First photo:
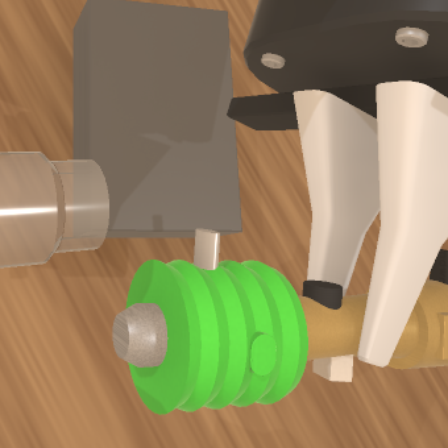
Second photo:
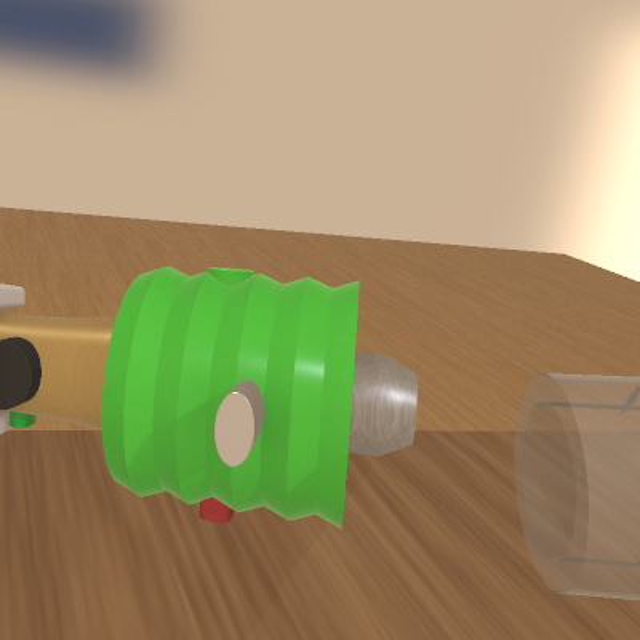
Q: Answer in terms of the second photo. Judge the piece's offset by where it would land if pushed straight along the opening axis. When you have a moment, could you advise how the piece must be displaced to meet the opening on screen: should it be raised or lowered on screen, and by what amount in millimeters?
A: Lowered, 5.0 mm

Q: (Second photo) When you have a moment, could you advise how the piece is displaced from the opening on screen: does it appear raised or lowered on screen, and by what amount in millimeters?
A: Raised, 5.0 mm

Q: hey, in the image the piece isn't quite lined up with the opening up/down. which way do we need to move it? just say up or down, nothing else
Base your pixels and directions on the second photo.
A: down

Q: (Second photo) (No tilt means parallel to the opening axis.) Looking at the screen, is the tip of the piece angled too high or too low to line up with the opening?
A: Too low

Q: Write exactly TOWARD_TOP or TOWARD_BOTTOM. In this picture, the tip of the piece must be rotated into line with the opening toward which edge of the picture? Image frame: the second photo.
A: TOWARD_TOP

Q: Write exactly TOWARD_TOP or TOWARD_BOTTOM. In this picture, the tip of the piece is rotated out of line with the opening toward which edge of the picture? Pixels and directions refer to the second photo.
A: TOWARD_BOTTOM

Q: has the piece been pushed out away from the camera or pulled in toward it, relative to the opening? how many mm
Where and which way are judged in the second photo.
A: pushed out away from the camera, 21.5 mm

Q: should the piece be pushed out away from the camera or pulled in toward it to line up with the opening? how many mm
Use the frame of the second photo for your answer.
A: pulled in toward the camera, 21.5 mm

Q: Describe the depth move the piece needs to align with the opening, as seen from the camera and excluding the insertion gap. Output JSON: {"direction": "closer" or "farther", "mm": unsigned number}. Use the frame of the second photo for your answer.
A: {"direction": "closer", "mm": 21.5}

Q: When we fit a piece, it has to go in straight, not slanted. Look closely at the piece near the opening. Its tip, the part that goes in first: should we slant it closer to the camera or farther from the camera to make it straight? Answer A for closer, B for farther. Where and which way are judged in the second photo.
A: B

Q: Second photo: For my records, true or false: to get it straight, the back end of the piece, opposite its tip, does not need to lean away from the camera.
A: True

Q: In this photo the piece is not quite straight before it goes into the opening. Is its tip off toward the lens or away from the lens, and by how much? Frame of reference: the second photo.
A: Toward the lens, 4°
